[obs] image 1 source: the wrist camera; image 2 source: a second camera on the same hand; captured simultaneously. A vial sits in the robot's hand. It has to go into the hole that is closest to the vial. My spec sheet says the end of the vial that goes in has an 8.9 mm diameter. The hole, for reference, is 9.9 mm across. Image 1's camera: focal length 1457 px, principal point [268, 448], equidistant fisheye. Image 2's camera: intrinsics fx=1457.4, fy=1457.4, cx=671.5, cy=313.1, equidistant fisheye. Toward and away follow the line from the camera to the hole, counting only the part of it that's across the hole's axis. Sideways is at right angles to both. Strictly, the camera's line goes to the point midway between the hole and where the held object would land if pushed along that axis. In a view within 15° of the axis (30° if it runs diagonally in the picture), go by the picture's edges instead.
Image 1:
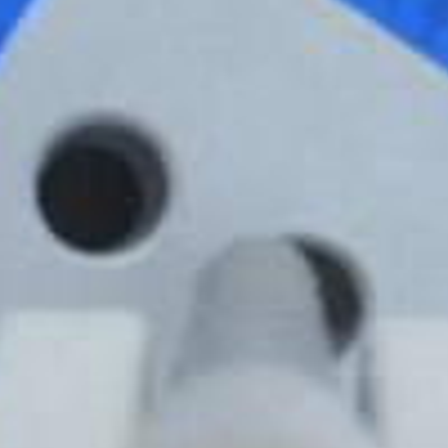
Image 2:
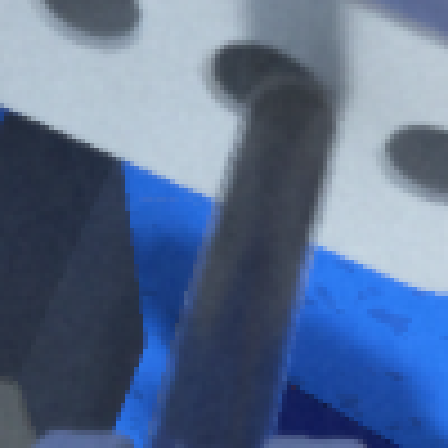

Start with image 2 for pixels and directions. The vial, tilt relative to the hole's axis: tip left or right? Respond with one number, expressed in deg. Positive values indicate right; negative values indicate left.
-4

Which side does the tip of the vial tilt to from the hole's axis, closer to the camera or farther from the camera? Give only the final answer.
farther
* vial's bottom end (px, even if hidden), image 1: [257, 293]
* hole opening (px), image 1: [299, 310]
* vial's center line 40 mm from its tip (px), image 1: [253, 435]
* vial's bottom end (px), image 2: [296, 108]
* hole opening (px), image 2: [261, 86]
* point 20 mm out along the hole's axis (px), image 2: [182, 277]
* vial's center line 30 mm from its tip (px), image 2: [222, 388]
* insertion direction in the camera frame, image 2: [0.17, -0.84, 0.52]
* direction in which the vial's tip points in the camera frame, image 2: [0.01, -0.77, 0.64]
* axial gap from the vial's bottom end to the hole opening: 1.0 mm
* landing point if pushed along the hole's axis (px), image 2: [299, 99]
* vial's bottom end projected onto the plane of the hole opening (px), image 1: [255, 293]
